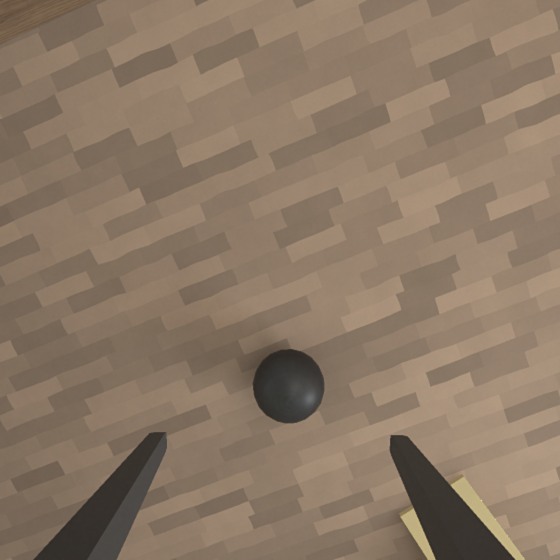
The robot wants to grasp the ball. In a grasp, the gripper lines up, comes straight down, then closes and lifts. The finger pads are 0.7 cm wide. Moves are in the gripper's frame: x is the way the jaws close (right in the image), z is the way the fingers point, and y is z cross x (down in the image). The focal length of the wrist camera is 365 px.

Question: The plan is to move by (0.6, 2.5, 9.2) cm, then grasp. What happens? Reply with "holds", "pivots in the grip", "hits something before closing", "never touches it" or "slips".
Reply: holds
